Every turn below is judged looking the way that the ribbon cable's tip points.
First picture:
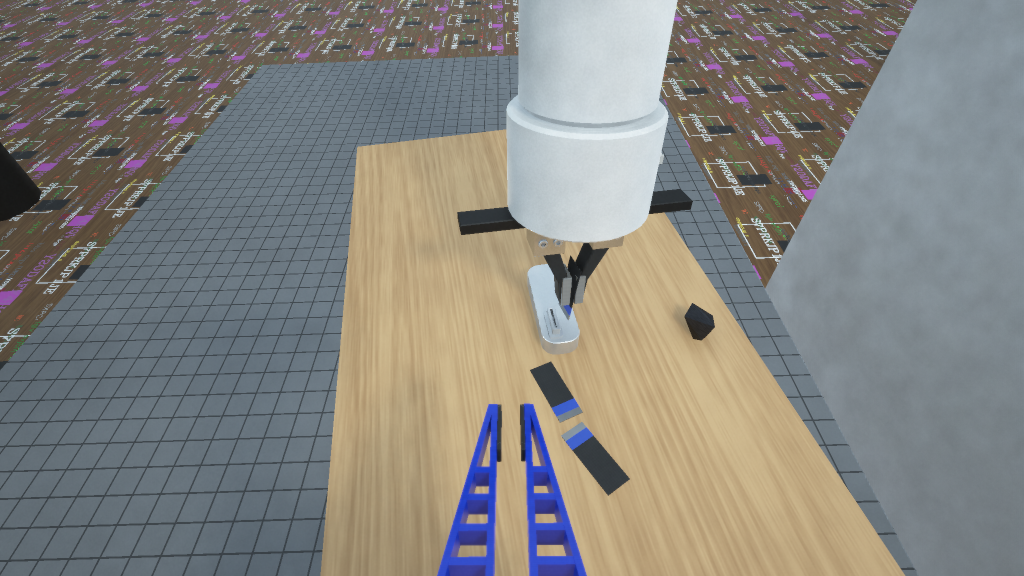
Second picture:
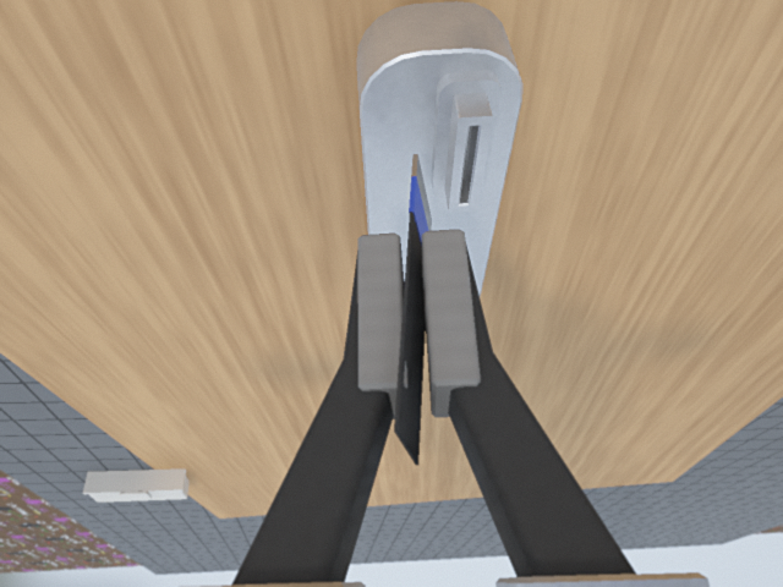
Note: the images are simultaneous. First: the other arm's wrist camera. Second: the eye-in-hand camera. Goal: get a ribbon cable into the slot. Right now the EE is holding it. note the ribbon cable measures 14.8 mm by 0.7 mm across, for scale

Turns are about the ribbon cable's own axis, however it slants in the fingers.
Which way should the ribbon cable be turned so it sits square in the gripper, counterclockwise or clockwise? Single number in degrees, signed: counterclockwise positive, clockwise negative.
-7.4
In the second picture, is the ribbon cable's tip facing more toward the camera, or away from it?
Away
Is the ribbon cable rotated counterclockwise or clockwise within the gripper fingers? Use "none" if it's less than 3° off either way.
Counterclockwise
